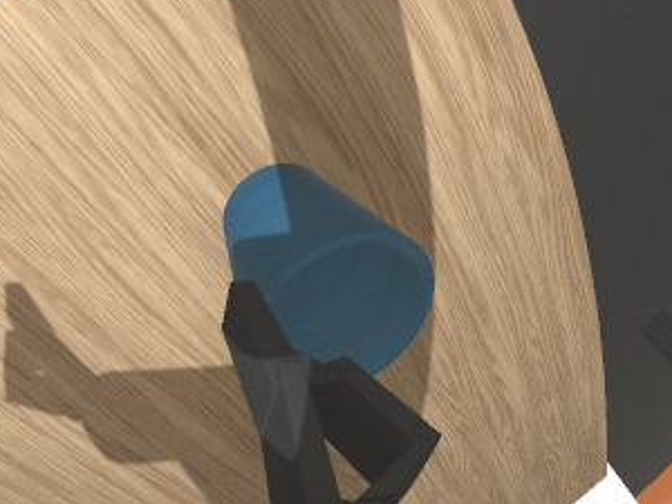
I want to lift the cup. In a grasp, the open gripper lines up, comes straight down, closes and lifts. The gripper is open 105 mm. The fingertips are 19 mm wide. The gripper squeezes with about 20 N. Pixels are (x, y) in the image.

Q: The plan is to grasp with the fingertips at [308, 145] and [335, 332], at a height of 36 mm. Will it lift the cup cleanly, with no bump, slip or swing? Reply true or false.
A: true
